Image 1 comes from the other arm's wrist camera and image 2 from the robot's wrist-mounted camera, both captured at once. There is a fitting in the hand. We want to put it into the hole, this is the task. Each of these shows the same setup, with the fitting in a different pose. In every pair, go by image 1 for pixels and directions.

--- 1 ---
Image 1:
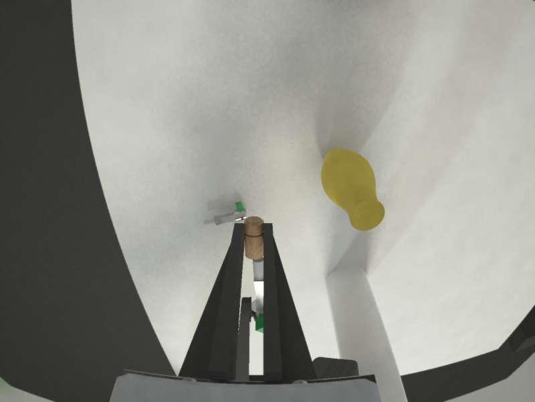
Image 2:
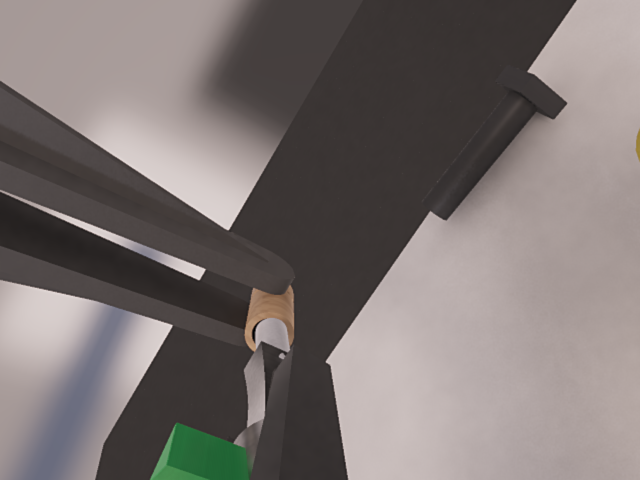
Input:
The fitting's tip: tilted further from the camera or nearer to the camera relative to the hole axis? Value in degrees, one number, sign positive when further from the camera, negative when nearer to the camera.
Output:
-3
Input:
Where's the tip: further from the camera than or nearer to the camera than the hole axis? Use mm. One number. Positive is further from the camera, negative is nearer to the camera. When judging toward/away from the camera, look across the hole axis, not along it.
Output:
-0.7
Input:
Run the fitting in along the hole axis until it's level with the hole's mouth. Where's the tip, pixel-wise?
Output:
(258, 255)
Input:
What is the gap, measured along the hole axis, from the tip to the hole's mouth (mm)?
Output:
2.9

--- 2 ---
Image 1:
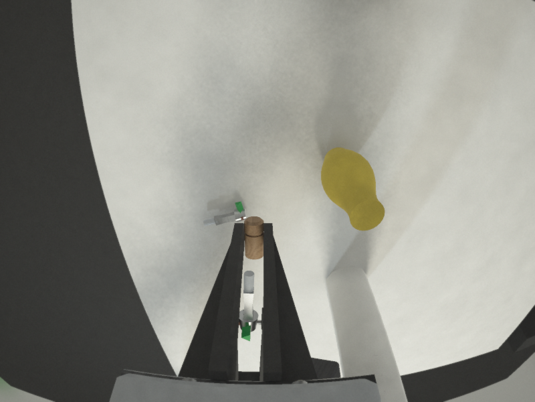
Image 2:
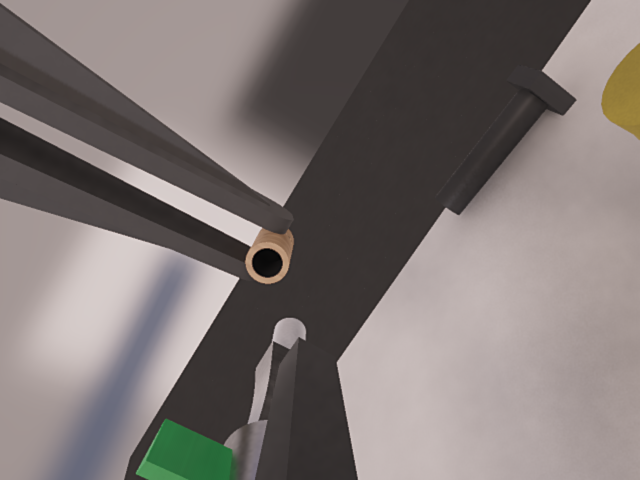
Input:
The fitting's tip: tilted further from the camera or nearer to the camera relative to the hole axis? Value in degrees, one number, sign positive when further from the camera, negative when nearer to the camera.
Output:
-1
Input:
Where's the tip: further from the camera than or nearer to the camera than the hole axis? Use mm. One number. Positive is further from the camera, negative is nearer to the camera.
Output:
11.3
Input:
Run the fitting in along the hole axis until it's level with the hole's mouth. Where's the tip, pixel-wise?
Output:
(248, 245)
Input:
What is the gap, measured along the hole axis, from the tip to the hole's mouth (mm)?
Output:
22.0

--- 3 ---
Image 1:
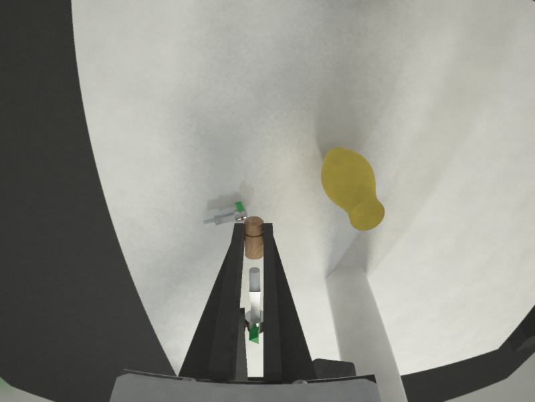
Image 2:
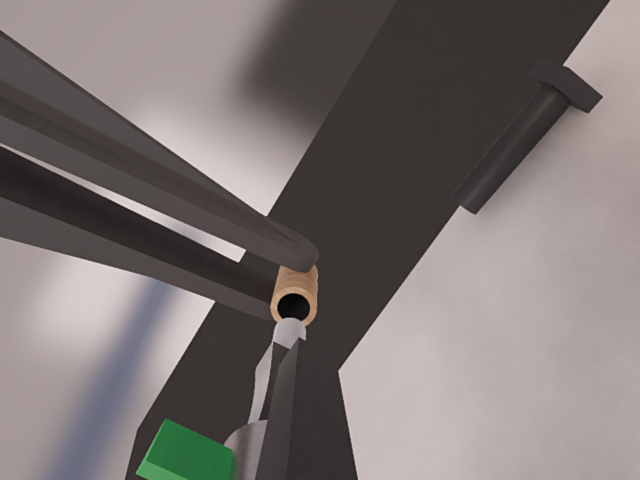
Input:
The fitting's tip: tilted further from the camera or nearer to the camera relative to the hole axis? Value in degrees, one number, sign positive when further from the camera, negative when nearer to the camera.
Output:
0
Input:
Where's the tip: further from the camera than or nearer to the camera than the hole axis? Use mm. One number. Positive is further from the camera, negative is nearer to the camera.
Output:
0.0
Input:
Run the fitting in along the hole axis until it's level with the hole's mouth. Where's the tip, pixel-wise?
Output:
(254, 254)
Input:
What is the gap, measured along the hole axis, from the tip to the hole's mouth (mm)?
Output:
11.6

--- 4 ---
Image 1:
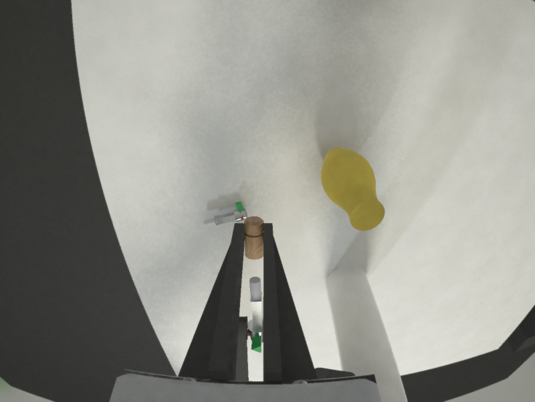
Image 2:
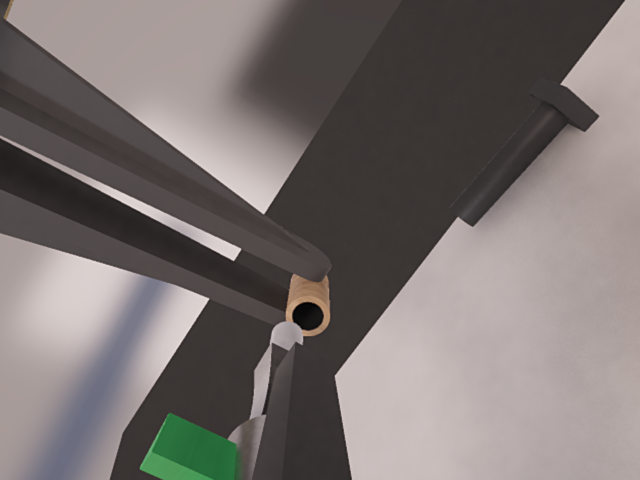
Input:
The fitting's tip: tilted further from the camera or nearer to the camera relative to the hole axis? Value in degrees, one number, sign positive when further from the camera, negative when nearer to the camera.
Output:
0
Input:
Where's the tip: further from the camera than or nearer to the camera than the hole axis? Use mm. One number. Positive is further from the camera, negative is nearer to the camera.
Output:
-5.2
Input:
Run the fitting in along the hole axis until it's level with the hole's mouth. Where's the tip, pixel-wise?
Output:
(254, 259)
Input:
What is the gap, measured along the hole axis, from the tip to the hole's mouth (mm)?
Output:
15.5

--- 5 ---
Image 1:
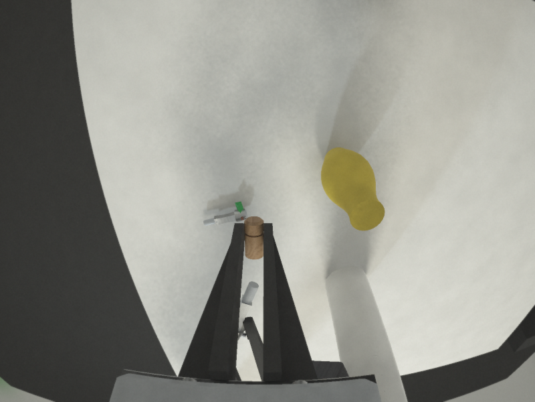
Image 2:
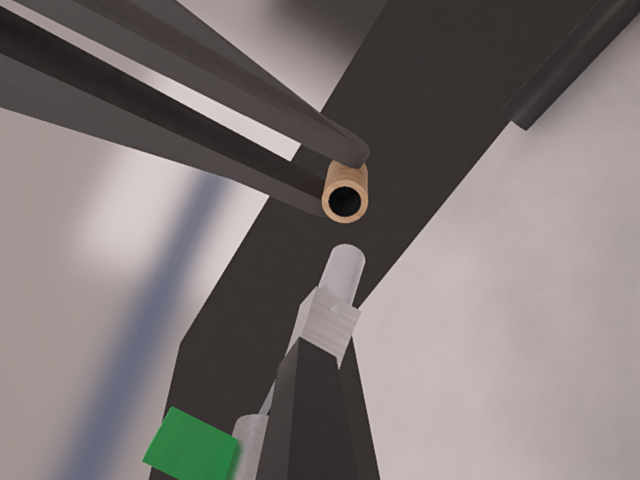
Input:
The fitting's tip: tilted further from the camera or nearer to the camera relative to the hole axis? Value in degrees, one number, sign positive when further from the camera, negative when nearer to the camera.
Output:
1
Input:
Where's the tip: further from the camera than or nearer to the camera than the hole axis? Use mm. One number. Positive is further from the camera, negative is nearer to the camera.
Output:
2.5
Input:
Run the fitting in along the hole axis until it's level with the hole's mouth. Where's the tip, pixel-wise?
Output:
(253, 252)
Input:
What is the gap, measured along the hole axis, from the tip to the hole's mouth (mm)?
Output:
25.1
